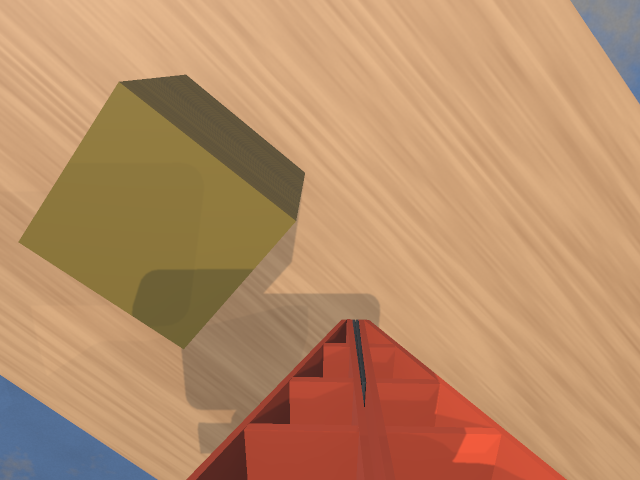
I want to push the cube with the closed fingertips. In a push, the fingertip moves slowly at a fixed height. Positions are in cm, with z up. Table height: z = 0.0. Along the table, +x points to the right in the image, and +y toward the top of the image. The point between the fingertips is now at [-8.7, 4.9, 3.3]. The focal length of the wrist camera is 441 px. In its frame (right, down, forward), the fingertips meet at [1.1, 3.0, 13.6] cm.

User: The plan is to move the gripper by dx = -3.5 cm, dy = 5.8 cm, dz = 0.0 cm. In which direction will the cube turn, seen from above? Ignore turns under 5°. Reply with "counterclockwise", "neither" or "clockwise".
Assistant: counterclockwise

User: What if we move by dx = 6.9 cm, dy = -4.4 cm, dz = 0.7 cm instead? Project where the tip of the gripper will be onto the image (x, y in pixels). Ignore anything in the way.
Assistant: [561, 465]

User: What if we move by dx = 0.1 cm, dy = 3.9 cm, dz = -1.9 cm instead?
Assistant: [356, 196]

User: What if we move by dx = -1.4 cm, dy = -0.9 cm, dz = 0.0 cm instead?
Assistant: [308, 361]

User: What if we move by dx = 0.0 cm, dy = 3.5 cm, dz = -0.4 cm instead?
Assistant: [357, 227]

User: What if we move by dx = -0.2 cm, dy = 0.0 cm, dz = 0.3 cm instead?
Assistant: [349, 344]

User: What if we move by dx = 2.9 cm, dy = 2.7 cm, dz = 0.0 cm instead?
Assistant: [457, 259]
